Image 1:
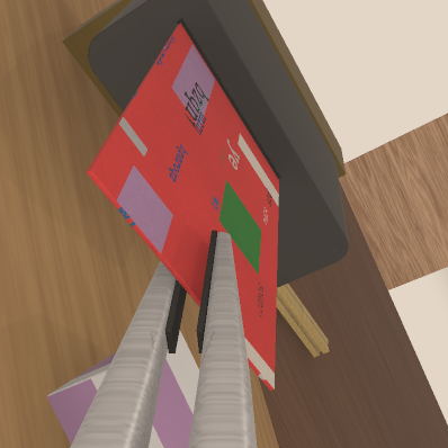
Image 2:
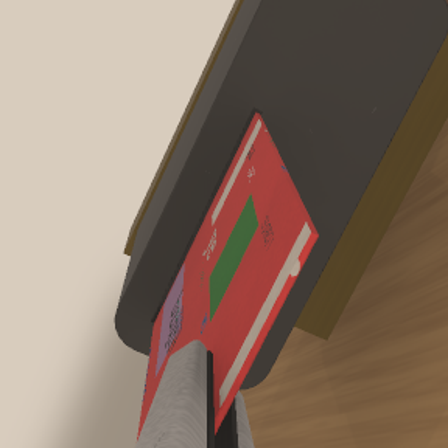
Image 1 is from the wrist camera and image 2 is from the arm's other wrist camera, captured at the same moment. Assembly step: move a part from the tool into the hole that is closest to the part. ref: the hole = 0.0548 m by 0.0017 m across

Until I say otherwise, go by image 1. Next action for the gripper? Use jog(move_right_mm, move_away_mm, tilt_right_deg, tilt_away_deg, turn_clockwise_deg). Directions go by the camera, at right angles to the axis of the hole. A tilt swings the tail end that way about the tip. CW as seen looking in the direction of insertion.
jog(0.0, -0.2, 0, 0, 0)

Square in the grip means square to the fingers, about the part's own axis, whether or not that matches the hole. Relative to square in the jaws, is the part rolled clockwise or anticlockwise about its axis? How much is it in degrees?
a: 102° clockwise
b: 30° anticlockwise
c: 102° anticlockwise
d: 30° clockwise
b
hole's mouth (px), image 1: (233,106)
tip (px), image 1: (232,108)
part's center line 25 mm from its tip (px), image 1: (225,145)
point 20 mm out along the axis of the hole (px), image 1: (227,134)
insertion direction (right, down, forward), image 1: [0.03, -0.60, 0.80]
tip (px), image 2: (205,222)
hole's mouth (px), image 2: (204,221)
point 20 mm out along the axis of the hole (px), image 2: (204,250)
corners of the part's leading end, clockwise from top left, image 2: (253,117), (256,119), (159,320), (156,318)
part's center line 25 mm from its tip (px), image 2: (205,259)
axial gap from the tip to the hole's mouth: 1.2 mm
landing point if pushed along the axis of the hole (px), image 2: (205,220)
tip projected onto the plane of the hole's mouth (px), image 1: (233,107)
